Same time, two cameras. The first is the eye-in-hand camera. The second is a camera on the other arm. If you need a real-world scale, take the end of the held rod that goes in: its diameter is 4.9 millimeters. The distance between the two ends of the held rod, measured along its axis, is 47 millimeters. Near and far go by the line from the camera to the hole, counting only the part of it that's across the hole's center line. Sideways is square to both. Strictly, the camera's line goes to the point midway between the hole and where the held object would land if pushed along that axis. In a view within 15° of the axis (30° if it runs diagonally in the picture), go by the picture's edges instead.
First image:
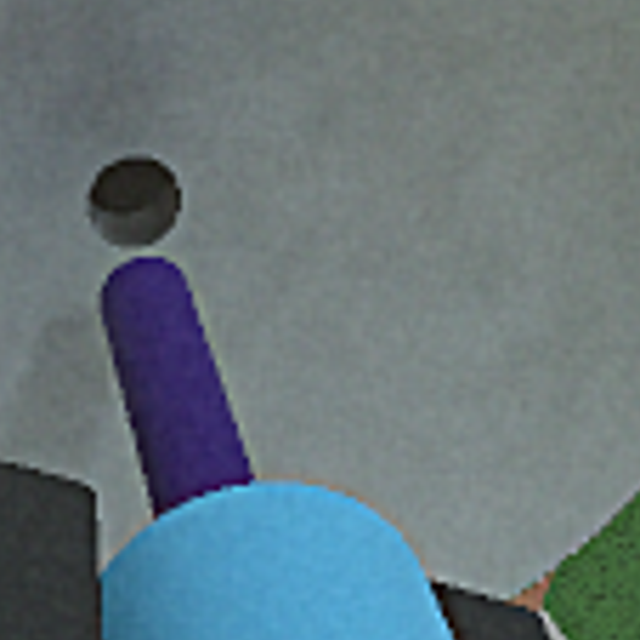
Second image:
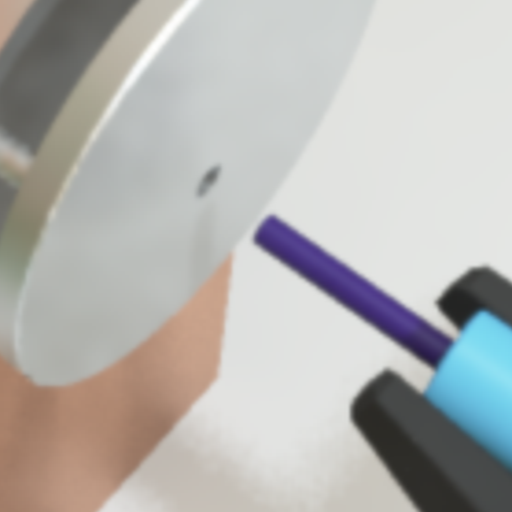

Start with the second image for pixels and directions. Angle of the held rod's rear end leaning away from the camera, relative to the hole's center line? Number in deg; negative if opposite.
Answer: 5
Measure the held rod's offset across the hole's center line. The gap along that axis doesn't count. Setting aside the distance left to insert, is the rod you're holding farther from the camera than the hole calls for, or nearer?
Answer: Farther
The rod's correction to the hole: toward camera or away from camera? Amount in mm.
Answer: Toward camera, 1.4 mm.
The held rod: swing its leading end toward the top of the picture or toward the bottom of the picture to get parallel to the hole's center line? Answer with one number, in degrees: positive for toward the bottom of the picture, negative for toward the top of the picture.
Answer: -1
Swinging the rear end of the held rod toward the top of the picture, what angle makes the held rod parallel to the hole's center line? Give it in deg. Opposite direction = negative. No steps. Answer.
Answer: -1
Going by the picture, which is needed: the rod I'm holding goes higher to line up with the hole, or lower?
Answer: higher
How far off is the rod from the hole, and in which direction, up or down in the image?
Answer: 0.8 mm down
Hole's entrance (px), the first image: [134, 202]
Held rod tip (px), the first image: [143, 295]
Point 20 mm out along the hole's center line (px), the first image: [181, 352]
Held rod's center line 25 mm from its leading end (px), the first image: [227, 573]
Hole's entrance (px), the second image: [208, 181]
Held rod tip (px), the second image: [261, 227]
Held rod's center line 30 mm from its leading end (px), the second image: [446, 357]
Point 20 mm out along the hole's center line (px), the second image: [324, 266]
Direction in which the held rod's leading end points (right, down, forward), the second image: [-0.80, -0.52, 0.30]
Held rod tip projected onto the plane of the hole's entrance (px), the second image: [207, 188]
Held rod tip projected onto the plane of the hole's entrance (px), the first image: [124, 229]
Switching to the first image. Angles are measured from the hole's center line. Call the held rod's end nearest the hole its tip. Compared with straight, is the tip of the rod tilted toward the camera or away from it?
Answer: The tip is tilted 5° toward the camera.
